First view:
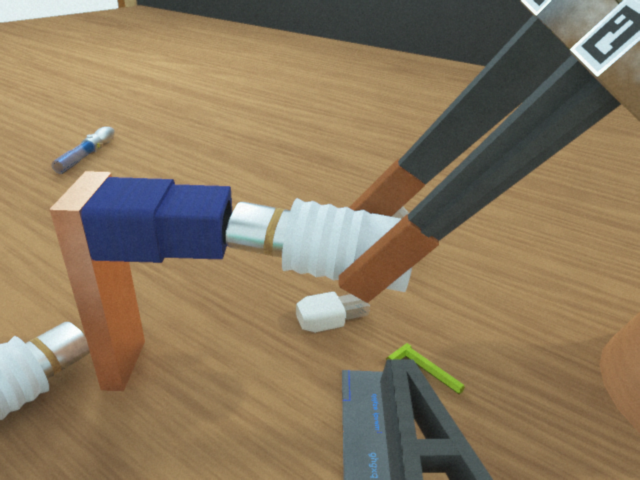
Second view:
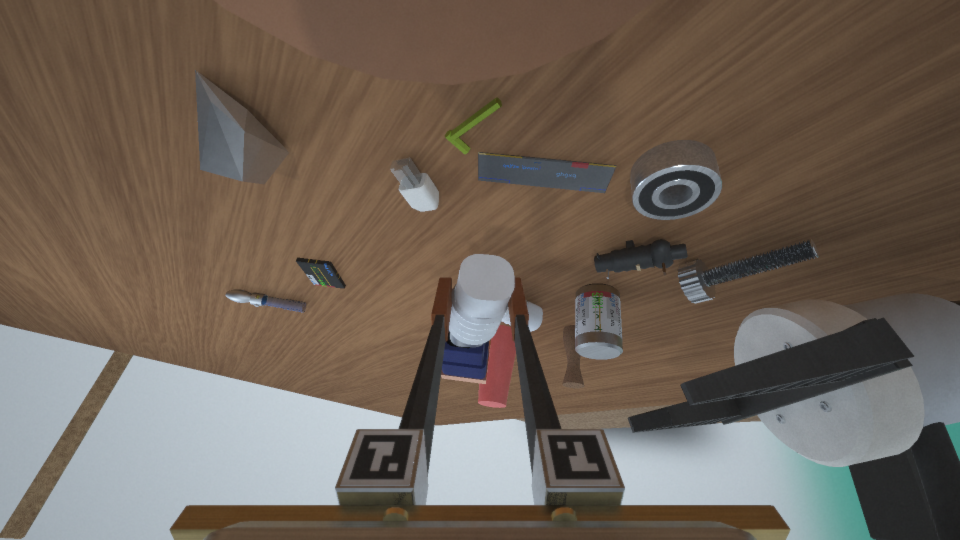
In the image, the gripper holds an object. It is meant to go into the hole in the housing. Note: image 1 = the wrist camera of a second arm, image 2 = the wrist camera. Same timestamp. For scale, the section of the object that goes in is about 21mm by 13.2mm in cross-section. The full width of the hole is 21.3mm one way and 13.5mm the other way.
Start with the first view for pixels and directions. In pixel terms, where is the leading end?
[234, 224]

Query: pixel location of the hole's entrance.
[227, 221]

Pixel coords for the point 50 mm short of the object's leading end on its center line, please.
[363, 248]

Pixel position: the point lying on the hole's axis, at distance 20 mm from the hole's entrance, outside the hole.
[278, 223]

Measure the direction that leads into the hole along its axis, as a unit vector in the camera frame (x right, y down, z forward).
[-1.00, -0.03, 0.00]

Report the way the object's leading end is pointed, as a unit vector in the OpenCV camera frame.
[-0.98, -0.18, 0.10]

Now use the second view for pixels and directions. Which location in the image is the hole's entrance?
[462, 336]

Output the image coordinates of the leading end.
[467, 337]

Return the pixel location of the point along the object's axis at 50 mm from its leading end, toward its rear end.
[480, 295]

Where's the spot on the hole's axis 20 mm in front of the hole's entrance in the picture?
[460, 323]

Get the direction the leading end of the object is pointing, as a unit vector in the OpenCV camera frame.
[-0.16, 0.54, 0.83]

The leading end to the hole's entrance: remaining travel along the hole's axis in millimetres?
3.4 mm

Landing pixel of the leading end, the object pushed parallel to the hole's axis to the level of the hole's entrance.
[467, 339]

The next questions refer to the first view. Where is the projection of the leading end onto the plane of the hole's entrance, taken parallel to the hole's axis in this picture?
[225, 223]

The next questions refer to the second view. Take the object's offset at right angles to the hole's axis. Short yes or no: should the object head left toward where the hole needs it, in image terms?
Yes

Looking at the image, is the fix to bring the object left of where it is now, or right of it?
The fix is to bring it left.

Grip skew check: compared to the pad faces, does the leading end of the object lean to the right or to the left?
left

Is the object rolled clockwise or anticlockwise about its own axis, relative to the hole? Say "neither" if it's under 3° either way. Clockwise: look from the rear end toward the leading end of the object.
anticlockwise

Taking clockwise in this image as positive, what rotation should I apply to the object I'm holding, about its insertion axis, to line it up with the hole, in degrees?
+8°

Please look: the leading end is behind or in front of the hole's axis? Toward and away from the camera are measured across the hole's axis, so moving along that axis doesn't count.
in front

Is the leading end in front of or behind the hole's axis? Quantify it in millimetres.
in front, 1.9 mm

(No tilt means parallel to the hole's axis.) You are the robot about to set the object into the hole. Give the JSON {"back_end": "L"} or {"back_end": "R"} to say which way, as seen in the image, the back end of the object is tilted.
{"back_end": "R"}

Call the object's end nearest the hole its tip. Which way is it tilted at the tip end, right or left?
left

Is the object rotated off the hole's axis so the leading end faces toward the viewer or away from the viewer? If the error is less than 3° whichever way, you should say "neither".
neither
